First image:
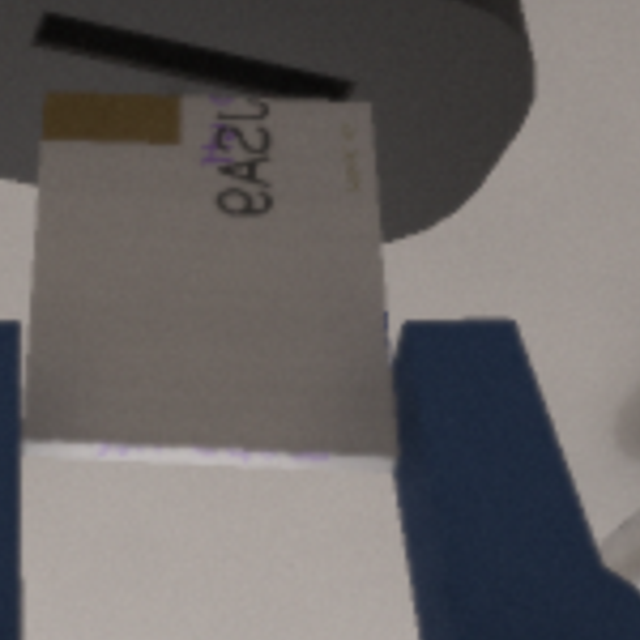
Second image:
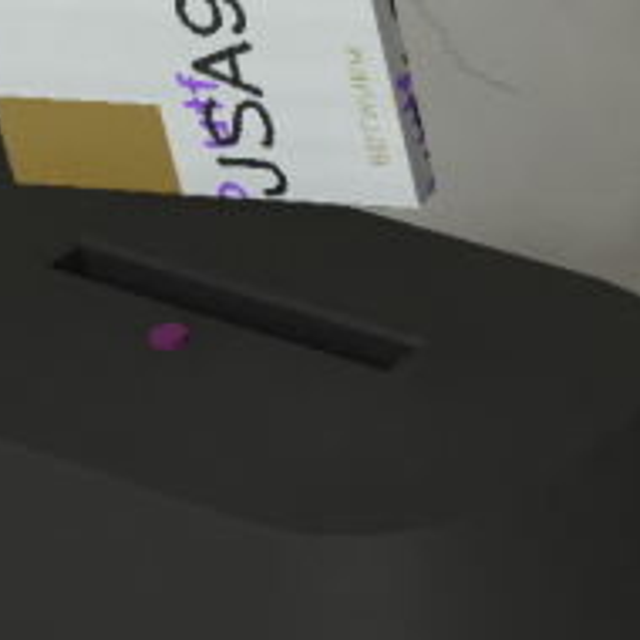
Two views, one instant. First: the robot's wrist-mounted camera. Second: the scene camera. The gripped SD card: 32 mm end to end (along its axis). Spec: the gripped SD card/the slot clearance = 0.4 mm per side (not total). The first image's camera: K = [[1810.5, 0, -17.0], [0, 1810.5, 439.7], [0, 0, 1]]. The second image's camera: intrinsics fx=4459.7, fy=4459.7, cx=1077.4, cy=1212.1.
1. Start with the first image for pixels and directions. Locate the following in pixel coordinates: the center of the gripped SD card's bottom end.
(205, 105)

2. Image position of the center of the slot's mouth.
(195, 63)

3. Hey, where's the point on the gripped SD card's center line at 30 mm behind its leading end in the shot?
(207, 431)

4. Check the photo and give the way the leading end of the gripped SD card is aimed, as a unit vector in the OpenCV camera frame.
[0.07, -0.81, 0.58]

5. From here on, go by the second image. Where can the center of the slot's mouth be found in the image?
(228, 300)

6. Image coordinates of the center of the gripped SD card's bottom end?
(224, 188)

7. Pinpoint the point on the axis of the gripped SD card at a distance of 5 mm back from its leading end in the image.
(201, 101)

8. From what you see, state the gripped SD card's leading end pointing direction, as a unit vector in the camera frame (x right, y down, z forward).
[0.11, 0.75, 0.65]

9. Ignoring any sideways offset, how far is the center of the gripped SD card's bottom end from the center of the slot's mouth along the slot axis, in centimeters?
0.60 cm

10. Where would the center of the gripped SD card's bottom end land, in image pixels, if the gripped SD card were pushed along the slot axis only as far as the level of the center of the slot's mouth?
(246, 290)

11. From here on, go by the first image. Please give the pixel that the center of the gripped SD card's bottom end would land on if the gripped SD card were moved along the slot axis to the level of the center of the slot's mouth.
(202, 51)

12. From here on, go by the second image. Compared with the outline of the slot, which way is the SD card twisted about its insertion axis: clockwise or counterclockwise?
It's twisted counterclockwise.

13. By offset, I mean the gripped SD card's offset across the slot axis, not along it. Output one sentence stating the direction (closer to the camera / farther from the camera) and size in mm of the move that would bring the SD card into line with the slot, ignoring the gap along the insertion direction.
Move it 0.8 mm closer to the camera.

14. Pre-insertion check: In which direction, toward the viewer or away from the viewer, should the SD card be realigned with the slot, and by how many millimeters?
Toward the viewer, 0.8 mm
